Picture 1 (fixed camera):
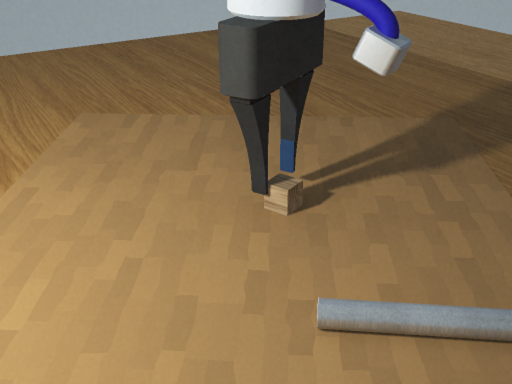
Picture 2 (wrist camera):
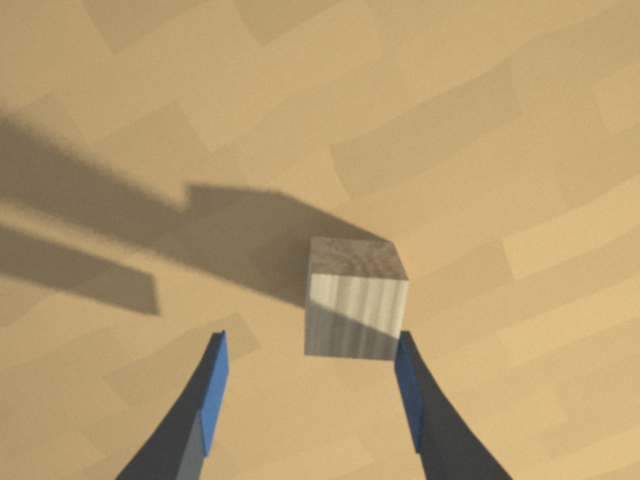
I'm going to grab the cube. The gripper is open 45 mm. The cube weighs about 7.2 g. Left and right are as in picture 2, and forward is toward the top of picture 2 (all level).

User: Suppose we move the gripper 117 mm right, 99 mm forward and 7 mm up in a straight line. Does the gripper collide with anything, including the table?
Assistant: Yes
